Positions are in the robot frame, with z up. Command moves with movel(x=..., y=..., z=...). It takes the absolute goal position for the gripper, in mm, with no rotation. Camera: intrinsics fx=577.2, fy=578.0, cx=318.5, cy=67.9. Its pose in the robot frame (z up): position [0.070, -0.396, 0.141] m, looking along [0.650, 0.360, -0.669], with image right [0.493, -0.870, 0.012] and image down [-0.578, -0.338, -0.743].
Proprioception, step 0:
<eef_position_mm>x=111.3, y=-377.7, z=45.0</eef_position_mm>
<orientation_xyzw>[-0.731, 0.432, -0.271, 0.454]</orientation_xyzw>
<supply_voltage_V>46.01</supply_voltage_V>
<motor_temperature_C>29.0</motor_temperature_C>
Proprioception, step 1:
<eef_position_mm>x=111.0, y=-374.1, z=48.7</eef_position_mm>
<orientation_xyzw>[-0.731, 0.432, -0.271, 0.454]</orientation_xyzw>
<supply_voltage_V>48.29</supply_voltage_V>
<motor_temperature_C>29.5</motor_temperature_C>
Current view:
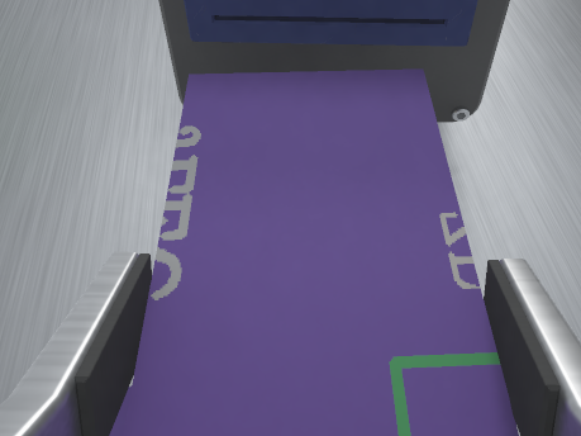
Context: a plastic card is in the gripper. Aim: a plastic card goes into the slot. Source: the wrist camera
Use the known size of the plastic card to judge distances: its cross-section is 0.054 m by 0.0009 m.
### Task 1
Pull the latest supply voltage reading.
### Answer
48.29 V
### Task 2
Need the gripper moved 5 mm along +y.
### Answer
movel(x=111.0, y=-369.1, z=48.7)
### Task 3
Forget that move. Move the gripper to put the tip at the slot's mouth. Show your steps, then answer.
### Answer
Now at x=111.0, y=-374.1, z=48.7
Move by x=11.4, y=0.5, z=7.0
x: 111.0 + 11.4 = 122.4
y: -374.1 + 0.5 = -373.6
z: 48.7 + 7.0 = 55.7
Answer: movel(x=122.4, y=-373.6, z=55.7)
